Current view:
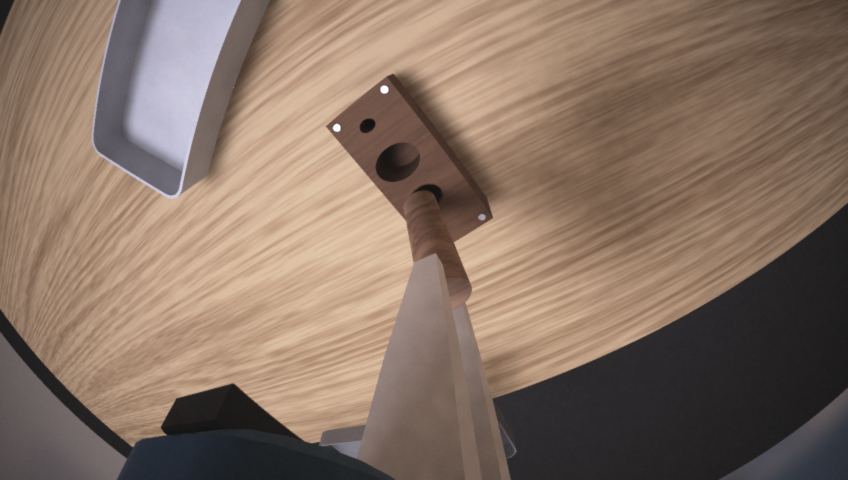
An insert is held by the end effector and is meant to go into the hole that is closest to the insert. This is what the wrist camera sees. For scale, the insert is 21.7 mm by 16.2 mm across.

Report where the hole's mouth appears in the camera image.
[426, 198]

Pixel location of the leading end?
[419, 203]

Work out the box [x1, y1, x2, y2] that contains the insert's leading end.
[403, 190, 435, 216]

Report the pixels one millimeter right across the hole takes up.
1.5

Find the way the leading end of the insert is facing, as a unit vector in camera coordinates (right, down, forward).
[-0.12, -0.45, 0.88]

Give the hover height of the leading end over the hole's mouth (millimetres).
3 mm

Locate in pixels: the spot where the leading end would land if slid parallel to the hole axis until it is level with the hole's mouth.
[419, 201]

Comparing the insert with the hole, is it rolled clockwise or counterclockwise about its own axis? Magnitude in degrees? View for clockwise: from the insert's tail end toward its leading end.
clockwise, 9°

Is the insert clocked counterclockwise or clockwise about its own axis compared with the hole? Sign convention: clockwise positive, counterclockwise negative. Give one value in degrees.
9

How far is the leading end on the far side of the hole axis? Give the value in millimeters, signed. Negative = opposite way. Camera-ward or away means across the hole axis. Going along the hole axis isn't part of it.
3

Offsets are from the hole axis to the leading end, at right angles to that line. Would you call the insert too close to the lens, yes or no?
No

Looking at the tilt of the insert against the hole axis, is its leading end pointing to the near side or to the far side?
far side

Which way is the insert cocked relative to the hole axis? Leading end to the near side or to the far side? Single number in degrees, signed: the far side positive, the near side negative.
3
